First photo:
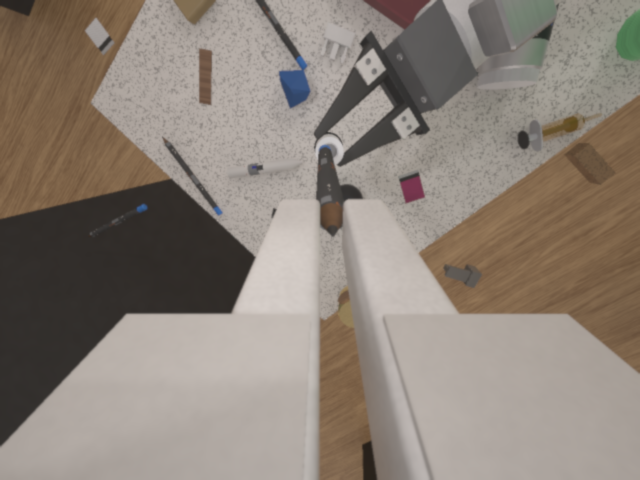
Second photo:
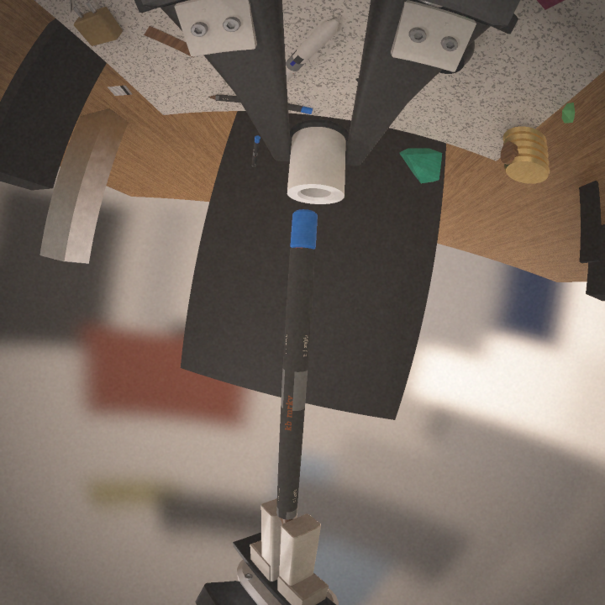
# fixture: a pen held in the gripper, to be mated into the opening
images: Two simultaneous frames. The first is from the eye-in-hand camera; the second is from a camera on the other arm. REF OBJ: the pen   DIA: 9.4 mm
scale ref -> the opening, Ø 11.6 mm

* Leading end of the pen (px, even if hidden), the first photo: (324, 151)
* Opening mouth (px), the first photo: (329, 152)
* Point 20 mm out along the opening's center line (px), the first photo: (330, 156)
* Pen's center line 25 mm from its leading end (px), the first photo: (325, 156)
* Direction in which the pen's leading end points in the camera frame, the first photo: [0.00, -0.44, 0.90]
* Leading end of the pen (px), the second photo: (305, 212)
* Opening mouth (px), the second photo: (315, 195)
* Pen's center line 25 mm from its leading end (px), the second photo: (300, 277)
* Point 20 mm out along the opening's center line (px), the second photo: (312, 246)
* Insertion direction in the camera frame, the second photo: [0.06, -1.00, -0.02]
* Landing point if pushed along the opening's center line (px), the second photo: (306, 196)
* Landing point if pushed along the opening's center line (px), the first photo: (324, 149)

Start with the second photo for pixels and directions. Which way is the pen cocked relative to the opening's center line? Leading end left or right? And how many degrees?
0 degrees

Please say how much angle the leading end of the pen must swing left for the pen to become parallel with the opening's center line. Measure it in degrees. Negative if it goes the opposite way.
0

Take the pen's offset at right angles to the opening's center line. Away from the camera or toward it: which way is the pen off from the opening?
away

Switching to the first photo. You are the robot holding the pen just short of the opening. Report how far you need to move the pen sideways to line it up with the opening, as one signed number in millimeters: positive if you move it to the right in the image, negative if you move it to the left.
+3.7 mm

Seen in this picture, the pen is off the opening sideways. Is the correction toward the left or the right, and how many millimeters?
Toward the right, 3.7 mm
